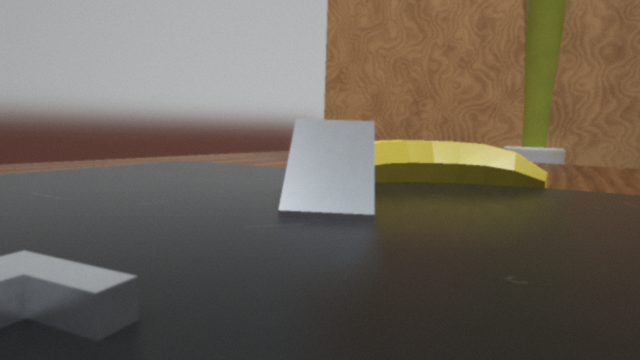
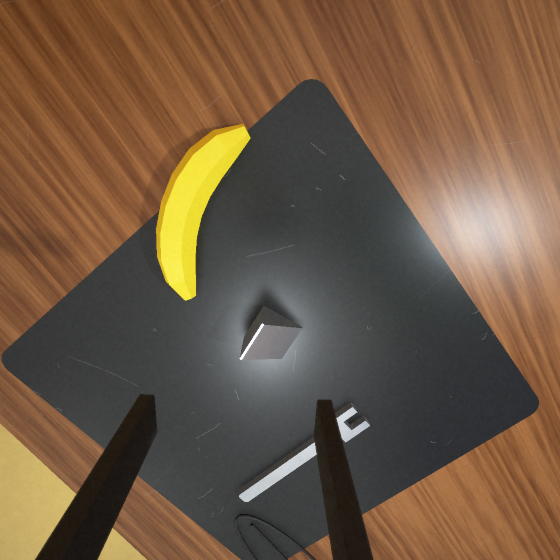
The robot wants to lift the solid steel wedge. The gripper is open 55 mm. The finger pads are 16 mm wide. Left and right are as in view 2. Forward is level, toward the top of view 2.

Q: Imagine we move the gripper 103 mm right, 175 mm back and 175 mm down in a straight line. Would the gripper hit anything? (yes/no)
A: no
